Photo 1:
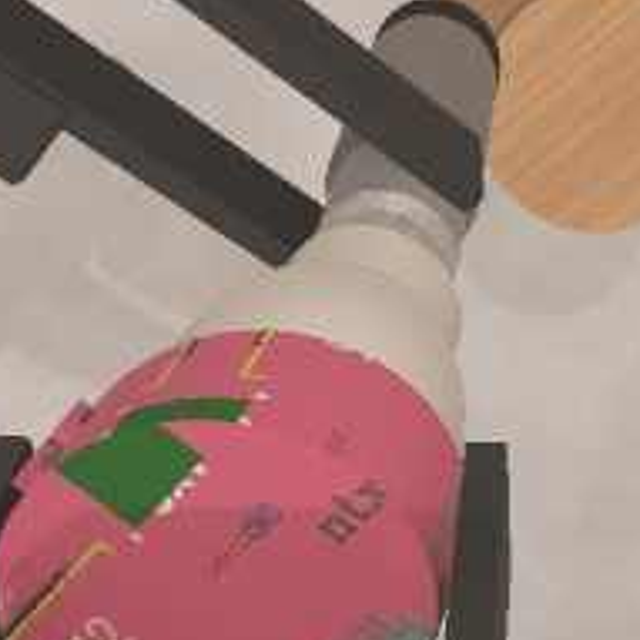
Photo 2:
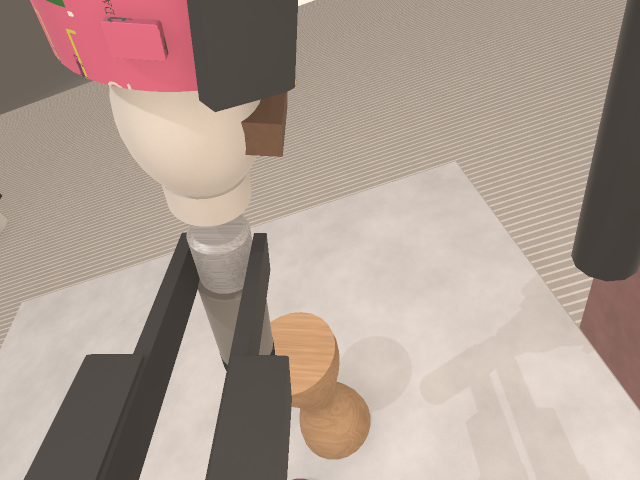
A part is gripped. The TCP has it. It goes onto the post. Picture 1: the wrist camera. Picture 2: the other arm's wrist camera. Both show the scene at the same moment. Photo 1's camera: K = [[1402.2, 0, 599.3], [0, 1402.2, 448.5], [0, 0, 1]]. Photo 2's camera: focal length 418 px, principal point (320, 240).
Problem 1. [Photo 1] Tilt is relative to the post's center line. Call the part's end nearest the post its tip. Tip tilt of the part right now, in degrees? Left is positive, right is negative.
-6.5°
